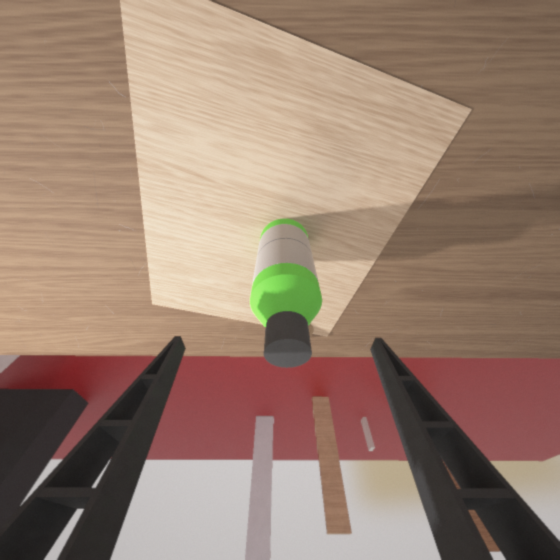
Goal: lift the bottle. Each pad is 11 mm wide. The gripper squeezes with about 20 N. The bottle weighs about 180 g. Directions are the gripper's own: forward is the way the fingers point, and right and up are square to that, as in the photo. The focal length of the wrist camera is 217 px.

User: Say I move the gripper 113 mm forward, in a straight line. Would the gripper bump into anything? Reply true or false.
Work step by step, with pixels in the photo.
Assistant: Path of the gripper's tip: [278, 343] to [279, 247]
Height above the table: 138 mm to 24 mm
After 101 mm, the body of the gripper hits the bottle at [265, 357].
Answer: true

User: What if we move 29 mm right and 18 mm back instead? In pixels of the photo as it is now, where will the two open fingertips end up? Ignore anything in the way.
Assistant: [228, 371] and [441, 372]

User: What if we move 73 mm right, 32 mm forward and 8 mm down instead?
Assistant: [303, 313] and [455, 314]
